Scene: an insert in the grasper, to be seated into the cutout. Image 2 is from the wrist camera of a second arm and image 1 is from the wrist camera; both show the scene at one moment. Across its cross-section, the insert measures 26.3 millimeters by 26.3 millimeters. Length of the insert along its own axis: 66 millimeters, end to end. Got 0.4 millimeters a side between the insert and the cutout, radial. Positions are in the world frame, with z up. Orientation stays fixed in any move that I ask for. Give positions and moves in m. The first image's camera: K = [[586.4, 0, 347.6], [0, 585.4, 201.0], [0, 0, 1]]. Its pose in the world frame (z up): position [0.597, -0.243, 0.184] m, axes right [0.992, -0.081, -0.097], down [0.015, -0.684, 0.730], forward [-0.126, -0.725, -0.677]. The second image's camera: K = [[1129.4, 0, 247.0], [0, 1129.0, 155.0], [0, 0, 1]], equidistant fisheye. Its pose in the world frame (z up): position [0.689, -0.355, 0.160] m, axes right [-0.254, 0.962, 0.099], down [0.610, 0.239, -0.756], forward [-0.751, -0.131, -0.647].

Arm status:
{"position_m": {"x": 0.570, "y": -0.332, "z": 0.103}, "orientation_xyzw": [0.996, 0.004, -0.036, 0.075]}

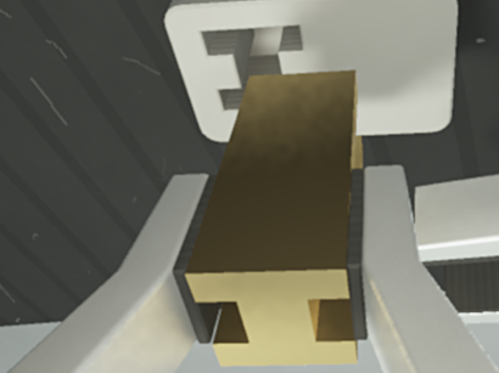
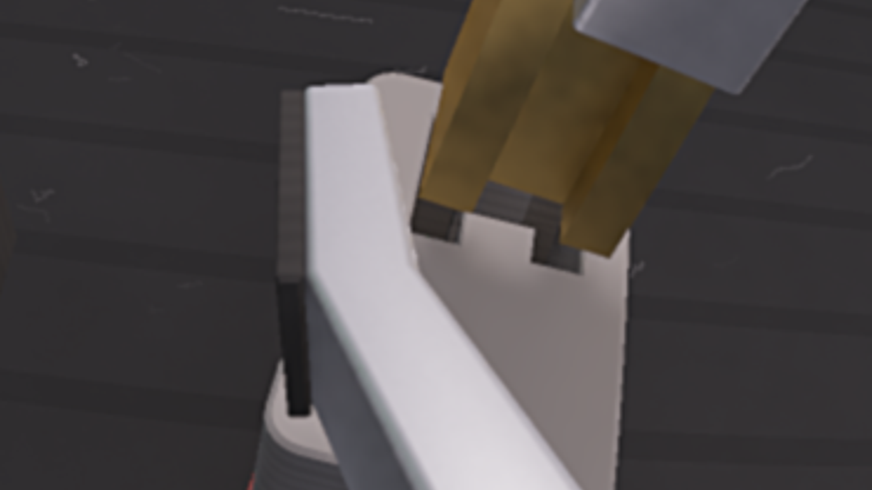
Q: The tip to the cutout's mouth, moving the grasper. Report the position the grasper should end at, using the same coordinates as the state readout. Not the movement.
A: {"x": 0.553, "y": -0.331, "z": 0.083}

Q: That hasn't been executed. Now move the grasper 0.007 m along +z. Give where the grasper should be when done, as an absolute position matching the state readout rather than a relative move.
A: {"x": 0.570, "y": -0.332, "z": 0.110}
